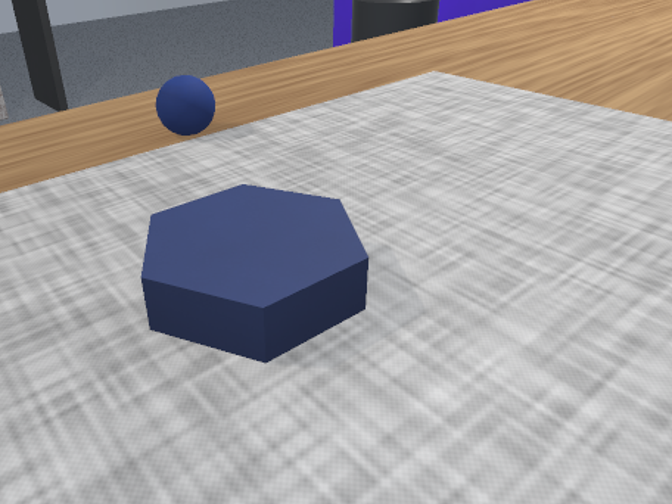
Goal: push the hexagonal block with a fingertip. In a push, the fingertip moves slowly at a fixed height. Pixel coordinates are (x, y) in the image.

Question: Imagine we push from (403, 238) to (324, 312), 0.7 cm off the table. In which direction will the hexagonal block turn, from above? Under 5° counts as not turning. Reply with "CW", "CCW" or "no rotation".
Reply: CW
